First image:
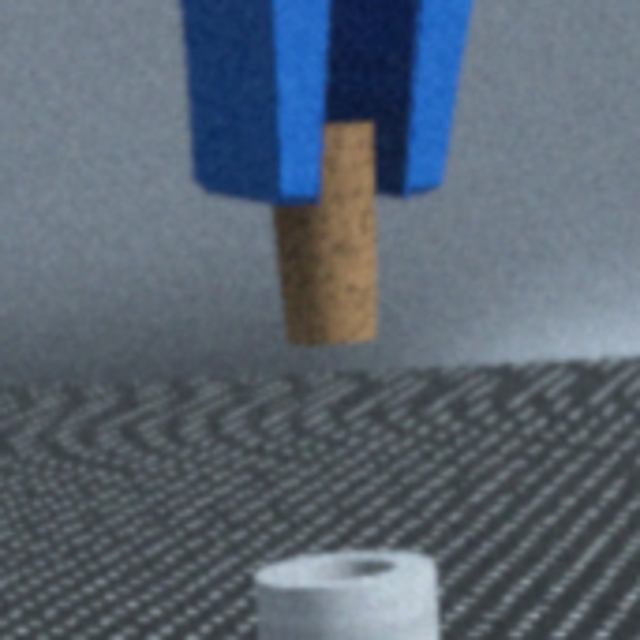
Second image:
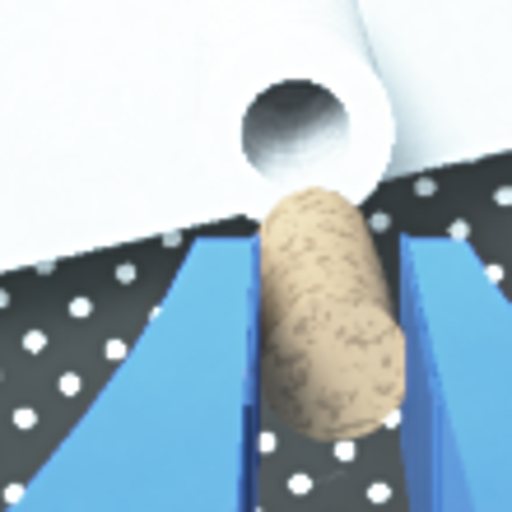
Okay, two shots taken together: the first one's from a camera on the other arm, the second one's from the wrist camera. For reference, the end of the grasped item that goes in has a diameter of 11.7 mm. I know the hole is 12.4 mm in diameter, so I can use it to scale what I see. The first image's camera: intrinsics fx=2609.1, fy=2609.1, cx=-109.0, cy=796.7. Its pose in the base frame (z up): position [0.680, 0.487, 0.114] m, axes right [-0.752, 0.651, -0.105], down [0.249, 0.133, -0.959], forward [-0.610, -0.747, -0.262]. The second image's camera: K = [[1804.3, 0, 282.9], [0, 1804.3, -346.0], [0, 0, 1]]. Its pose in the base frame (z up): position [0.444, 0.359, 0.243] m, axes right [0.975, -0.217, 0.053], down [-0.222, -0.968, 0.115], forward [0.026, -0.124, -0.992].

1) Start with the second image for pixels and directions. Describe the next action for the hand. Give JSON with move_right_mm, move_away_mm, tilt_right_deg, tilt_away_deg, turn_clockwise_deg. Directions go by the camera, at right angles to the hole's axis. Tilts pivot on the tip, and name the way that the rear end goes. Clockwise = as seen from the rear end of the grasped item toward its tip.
{"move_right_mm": -0.1, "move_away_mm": 0.4, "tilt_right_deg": 0, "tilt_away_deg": 0, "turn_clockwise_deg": 0}
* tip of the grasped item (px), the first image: (332, 339)
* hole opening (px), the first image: (343, 569)
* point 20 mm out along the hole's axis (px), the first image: (334, 404)
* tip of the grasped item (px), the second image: (313, 239)
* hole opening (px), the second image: (295, 132)
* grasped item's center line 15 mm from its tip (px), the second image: (326, 314)
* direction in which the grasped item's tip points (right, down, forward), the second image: [-0.06, -0.11, 0.99]
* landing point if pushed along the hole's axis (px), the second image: (295, 129)
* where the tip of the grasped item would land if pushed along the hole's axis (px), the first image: (345, 569)
